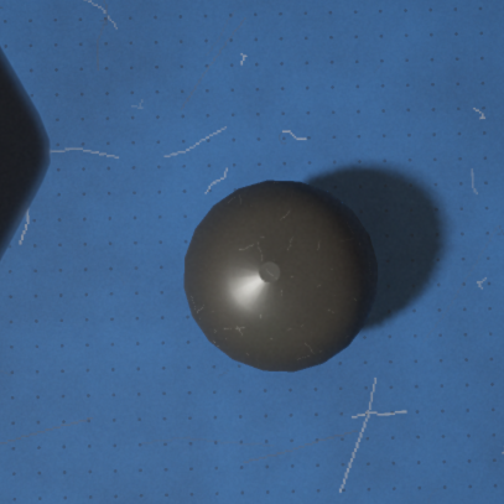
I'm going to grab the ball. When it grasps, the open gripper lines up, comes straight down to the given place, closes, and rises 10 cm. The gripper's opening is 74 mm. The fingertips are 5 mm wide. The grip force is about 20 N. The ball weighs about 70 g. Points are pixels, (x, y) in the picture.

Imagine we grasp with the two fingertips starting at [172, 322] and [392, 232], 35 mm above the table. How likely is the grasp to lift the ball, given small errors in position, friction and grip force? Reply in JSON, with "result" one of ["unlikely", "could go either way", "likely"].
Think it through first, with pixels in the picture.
Way in: clear.
The fingers overlap it by 26 mm from their tips.
Width at the pads: 59 mm
Once gripped, the pads press on it about 10° from head-on.
Weight: about 70 g
Center of mass: [282, 276], 1 mm horizontally from the middle of where it's gripped
The pads can hold that.
Answer: {"result": "likely"}
